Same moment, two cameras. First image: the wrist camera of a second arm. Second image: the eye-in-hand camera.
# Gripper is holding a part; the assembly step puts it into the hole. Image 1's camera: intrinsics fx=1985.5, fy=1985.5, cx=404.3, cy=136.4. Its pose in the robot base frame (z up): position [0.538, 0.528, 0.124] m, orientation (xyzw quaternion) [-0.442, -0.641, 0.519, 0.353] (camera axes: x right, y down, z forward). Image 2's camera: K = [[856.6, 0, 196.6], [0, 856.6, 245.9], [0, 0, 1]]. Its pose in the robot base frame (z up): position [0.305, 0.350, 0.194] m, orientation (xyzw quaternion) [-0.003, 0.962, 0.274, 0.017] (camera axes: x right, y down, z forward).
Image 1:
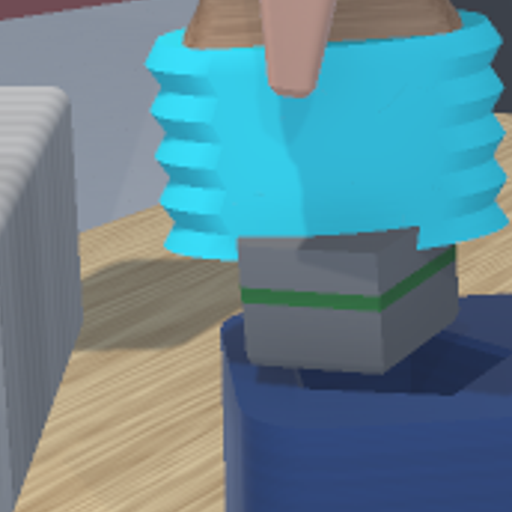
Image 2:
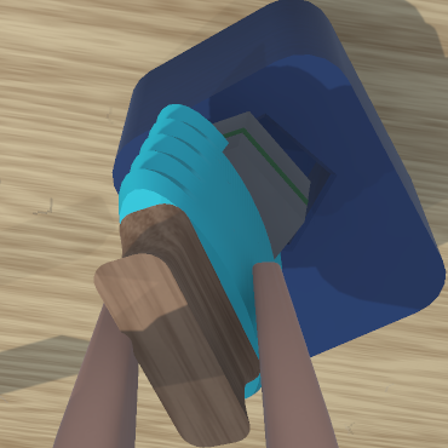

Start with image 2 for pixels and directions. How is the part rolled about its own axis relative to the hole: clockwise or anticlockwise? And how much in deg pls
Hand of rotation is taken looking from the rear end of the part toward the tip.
Clockwise, 7 degrees

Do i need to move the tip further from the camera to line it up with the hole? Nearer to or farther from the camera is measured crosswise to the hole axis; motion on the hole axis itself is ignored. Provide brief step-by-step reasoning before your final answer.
Image 2: tip at [231, 178], hole at [254, 190]
Image 1: tip at [343, 328], hole at [392, 358]
Let g be the gap along the axis, d the offset away from image 2's camera, and s the offset to the right in image 2
s ≈ -4.5 mm
In image 2 it looks -2.5 mm out along the axis: 0.47 g + 0.88 d + 0.02 s = -2.5
In image 1 it looks 4.0 mm out along the axis: 0.95 g - 0.1 d + 0.3 s = 4.0
Solving: g = 5.1 mm, d = -5.4 mm
=> Yes

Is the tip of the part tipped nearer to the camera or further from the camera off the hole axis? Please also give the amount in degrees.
0 degrees

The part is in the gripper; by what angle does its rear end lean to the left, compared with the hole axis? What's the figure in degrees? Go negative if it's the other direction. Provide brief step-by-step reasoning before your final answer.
Tip at [231, 178]
50 mm back along its center line: [182, 332]
If it were straight, that would be at [232, 333]
The difference has a component of 49.2 px to the left
At about 6.7 px/mm, that's 49.2 / 6.7 = 7.3 mm
Its rear end leans asin(7.3 / 50) = 8° that way, so its tip points to the right
=> 8
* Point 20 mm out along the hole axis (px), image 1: [391, 215]
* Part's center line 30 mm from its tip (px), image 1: [328, 118]
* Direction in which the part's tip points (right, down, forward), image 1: [0.05, 0.94, 0.35]
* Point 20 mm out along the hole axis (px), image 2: [256, 240]
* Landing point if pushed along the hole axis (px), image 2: [231, 167]
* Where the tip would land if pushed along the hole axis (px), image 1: [344, 364]

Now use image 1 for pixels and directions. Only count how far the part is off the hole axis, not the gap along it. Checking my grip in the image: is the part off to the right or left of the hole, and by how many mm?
Left, 6.6 mm

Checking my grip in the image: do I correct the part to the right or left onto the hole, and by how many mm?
Right, 6.6 mm
